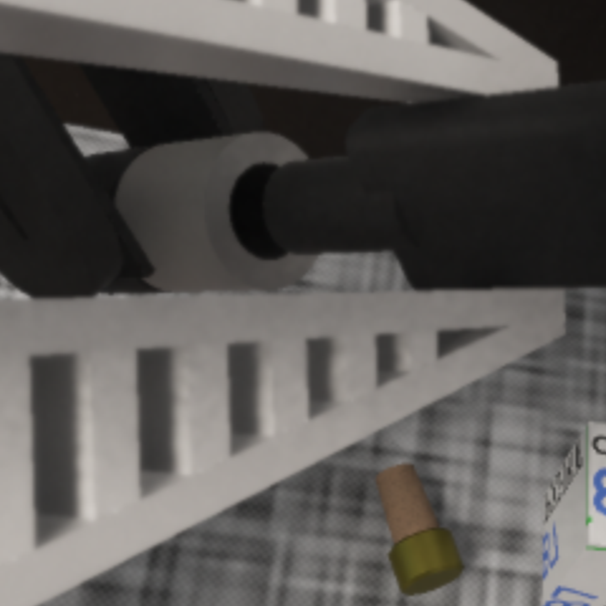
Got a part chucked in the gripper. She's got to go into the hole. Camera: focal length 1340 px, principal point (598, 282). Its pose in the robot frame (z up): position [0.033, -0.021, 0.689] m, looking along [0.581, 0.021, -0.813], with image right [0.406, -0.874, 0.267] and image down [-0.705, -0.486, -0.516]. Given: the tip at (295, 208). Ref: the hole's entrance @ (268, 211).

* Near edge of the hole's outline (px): (230, 214)
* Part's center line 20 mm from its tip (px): (472, 196)
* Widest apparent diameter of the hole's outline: 95 px
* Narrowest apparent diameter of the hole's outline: 73 px
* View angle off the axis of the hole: 41°
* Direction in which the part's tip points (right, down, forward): [-0.86, 0.02, 0.52]
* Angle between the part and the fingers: 94°
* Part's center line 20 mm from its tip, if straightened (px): (461, 195)
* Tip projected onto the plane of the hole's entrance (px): (268, 210)
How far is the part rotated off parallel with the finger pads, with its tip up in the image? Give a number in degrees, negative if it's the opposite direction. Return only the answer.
1
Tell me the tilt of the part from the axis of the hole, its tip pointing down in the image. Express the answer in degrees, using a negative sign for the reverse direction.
-1
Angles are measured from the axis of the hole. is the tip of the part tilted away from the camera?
no
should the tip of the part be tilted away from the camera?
yes
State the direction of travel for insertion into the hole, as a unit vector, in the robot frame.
[-0.01, 0.72, -0.70]
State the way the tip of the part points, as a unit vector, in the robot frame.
[-0.06, 0.75, -0.66]
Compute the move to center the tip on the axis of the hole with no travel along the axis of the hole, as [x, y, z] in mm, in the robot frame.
[-0.1, 0.0, 0.0]
